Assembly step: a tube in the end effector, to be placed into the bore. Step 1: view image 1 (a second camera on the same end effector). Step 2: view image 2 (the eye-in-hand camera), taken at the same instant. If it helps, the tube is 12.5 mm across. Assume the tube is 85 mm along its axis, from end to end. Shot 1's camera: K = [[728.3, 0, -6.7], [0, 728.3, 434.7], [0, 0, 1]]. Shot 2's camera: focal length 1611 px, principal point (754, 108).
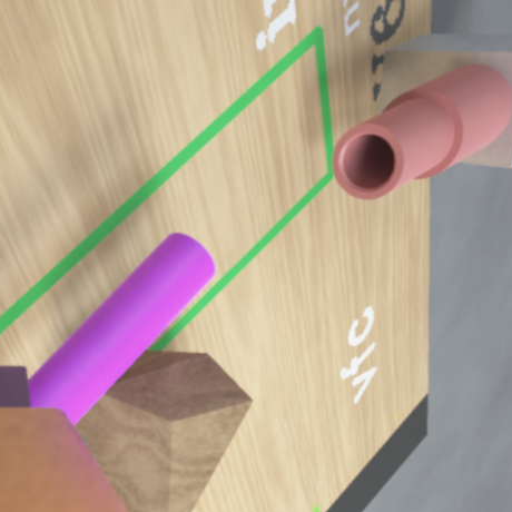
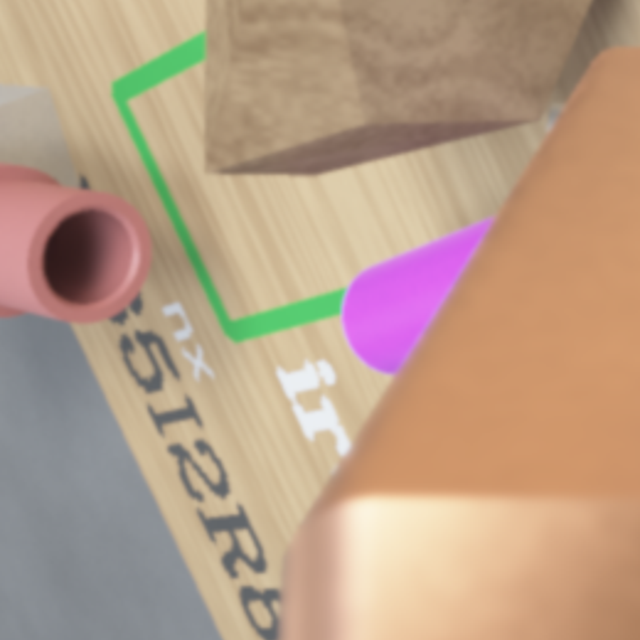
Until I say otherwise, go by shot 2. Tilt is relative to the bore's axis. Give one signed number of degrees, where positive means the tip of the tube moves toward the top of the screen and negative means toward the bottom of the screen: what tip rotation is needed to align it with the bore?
16.6

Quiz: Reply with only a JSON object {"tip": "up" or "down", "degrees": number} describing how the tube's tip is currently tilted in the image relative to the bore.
{"tip": "down", "degrees": 16.6}

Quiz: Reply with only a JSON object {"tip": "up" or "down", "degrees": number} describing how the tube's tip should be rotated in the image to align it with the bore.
{"tip": "up", "degrees": 16.6}

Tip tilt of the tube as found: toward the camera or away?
As found, the tip is tilted 11.3° away from the camera.

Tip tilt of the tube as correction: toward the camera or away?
As correction, the tip should be tilted 11.3° toward the camera.
